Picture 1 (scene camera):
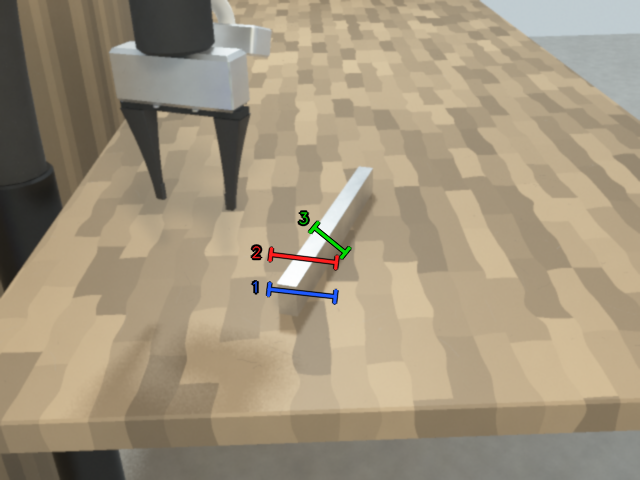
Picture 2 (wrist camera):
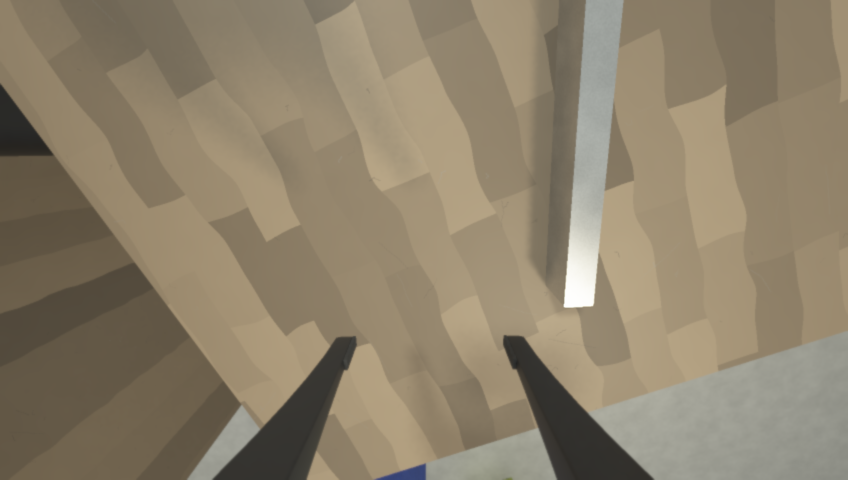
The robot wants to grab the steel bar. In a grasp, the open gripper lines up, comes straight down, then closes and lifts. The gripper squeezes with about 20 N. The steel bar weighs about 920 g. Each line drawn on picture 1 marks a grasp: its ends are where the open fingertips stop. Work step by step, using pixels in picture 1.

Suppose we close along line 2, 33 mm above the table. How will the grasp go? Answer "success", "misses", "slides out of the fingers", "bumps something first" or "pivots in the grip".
Open fingertips: (270, 254) and (336, 262)
Way in: clear.
Between the pads: nothing. They close 3 mm short of it.
Answer: misses
